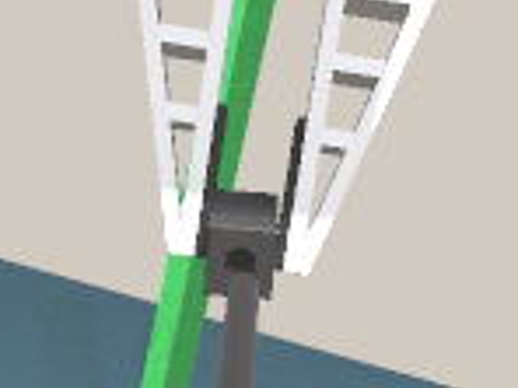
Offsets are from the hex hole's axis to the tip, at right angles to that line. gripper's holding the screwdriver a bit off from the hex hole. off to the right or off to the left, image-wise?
to the right

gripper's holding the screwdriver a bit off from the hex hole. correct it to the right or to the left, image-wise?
to the left

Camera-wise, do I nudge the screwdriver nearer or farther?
nearer

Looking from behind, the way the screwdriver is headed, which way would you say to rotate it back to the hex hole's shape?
Clockwise.
